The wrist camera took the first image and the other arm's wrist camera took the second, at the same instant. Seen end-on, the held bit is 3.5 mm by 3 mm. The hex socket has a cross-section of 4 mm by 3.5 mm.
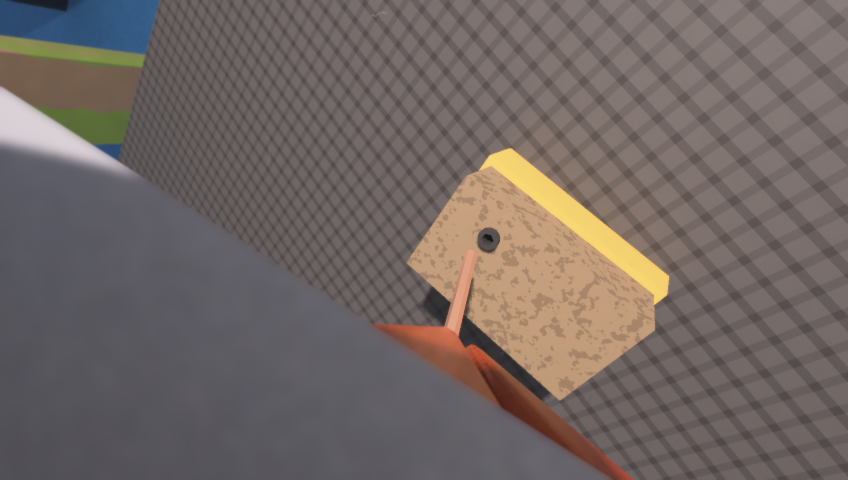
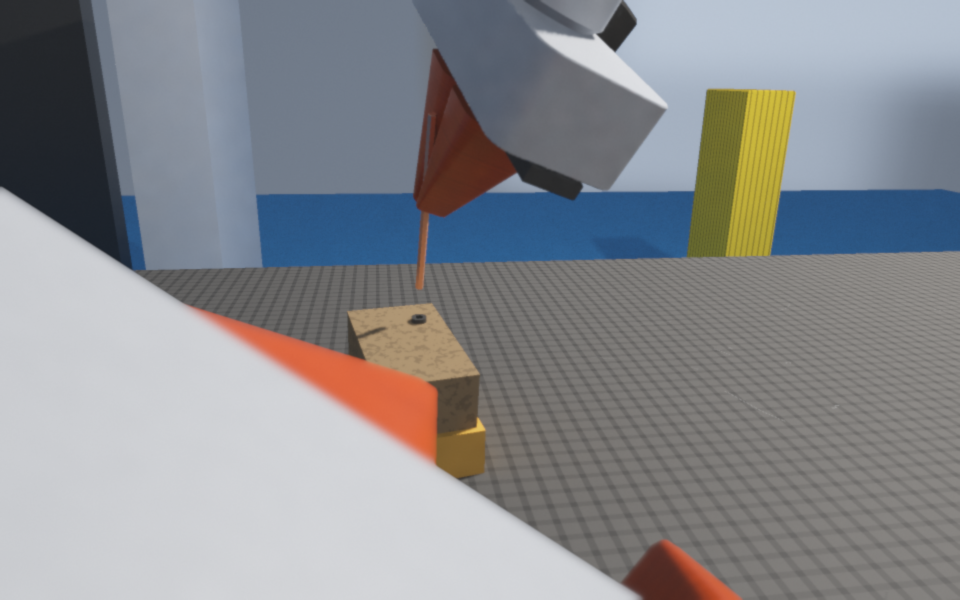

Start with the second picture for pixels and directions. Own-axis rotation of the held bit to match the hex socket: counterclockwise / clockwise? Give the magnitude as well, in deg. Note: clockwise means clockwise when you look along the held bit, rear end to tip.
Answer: Counterclockwise, 3°
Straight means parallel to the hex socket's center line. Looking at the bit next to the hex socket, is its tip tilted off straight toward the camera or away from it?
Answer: Its tip is tilted off away from the camera.
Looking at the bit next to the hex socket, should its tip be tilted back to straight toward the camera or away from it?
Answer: Its tip should be tilted back toward the camera.
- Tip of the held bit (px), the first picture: (470, 254)
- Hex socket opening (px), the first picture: (487, 239)
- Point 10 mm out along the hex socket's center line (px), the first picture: (476, 249)
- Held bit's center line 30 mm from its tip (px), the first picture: (452, 325)
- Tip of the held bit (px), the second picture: (419, 287)
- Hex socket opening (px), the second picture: (418, 316)
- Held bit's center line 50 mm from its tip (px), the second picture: (426, 190)
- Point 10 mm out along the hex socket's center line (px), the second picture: (419, 296)
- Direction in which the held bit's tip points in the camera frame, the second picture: [-0.12, 0.75, 0.65]
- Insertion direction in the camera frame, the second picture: [-0.05, 0.92, 0.40]
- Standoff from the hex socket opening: 14.2 mm
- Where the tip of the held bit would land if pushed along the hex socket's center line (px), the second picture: (418, 316)
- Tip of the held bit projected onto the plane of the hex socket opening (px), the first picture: (487, 239)
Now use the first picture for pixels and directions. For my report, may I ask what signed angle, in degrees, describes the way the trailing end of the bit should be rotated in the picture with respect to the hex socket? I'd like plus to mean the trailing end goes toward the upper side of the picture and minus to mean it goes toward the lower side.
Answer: +11°
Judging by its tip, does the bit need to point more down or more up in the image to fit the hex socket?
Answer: down
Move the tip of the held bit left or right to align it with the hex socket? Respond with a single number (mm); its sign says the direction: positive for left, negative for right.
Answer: 0.0
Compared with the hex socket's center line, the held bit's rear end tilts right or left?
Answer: Right
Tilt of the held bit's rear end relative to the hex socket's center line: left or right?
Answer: Right
